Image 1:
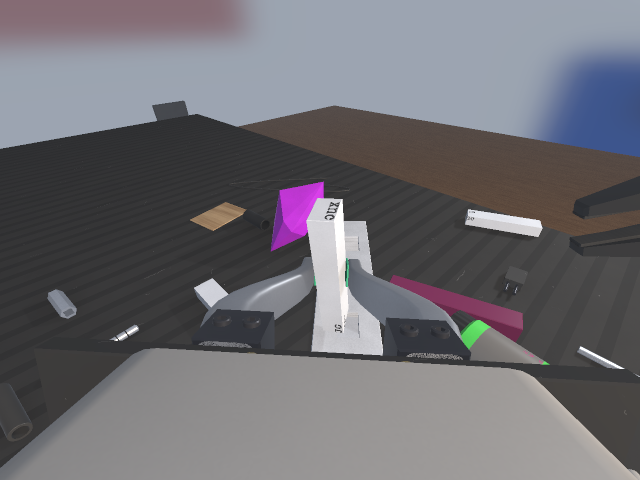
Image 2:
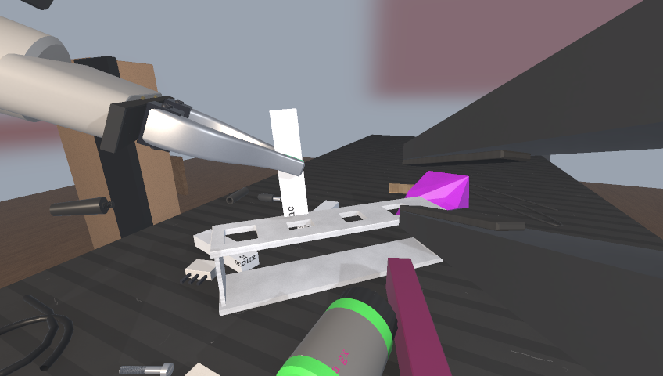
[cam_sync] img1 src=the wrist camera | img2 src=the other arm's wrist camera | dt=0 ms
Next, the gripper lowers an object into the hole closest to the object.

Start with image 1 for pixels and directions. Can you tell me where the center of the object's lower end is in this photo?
x=336, y=319
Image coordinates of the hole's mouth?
x=348, y=324
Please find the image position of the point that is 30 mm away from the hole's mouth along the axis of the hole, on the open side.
x=349, y=292
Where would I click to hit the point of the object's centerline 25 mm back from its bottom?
x=333, y=293
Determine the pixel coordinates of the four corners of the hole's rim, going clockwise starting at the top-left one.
x=337, y=312, x=358, y=312, x=359, y=338, x=337, y=337
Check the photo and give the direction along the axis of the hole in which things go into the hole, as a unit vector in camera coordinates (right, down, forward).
[0.03, 0.80, 0.59]
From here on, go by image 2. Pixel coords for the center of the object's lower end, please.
x=296, y=213
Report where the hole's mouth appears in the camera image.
x=300, y=224
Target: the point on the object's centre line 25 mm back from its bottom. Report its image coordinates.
x=292, y=184
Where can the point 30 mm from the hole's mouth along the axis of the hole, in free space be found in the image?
x=299, y=190
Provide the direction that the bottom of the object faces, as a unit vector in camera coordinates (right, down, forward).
[0.08, 0.96, 0.27]
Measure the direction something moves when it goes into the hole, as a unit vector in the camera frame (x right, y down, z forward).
[0.00, 0.95, 0.31]
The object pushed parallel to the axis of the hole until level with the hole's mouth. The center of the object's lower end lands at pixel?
x=296, y=220
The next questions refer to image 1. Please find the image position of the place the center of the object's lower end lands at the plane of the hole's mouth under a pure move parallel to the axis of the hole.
x=336, y=326
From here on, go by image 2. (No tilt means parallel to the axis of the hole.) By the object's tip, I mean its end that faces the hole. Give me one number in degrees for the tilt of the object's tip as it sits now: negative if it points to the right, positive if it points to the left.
-4°
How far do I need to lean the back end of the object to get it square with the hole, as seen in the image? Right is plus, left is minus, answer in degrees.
4°
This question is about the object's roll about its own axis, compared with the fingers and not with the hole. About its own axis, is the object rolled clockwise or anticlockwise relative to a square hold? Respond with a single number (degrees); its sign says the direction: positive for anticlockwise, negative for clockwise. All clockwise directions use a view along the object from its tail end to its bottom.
-11
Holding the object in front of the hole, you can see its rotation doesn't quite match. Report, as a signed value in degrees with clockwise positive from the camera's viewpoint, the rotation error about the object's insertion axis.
+11 degrees
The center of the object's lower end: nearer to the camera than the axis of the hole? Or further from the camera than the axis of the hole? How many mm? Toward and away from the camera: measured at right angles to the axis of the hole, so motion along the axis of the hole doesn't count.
8 mm further
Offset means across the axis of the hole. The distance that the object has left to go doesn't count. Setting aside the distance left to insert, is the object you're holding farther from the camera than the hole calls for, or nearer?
Farther
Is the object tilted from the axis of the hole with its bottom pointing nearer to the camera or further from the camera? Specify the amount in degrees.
3 degrees nearer
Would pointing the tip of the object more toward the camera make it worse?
Yes
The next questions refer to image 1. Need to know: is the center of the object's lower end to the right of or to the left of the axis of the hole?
left
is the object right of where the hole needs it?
no
